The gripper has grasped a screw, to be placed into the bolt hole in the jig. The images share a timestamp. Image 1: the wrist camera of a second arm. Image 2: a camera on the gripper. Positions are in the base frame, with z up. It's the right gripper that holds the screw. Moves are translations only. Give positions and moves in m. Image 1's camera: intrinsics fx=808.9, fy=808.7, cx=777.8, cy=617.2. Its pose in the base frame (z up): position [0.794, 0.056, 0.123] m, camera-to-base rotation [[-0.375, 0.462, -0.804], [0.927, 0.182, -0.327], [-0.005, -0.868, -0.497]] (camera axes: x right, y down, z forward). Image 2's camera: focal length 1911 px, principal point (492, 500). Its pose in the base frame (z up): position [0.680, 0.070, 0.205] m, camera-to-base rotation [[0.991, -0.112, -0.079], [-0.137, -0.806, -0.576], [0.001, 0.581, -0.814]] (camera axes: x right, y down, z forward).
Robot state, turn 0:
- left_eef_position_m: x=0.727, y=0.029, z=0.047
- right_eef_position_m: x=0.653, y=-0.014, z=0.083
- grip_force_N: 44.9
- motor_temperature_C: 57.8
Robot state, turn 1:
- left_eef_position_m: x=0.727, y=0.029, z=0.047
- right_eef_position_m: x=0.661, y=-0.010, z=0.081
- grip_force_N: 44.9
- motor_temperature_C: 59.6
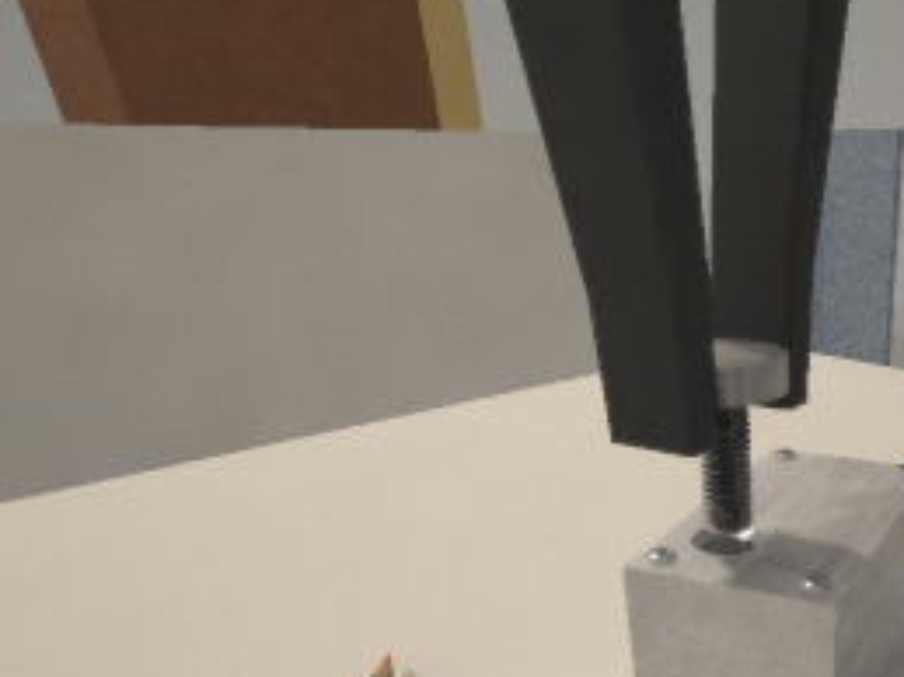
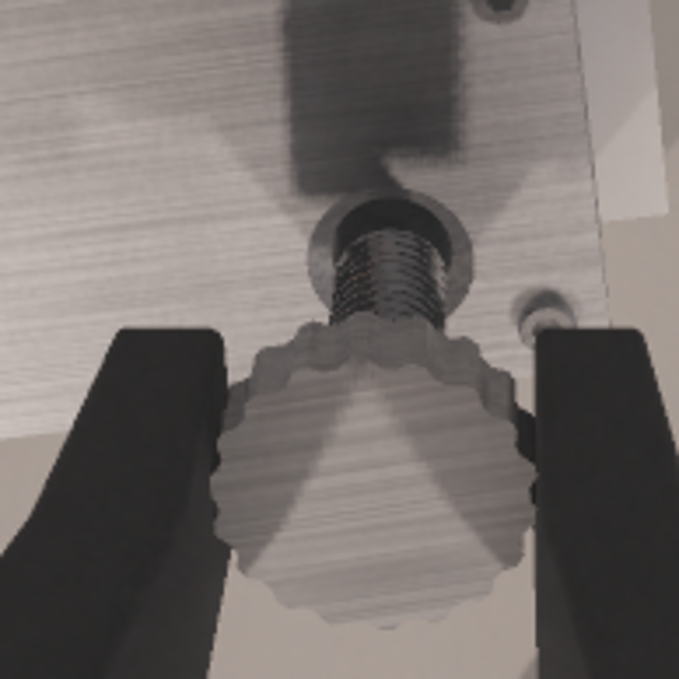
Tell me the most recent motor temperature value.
59.6 C

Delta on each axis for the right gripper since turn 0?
x=0.008, y=0.004, z=-0.002
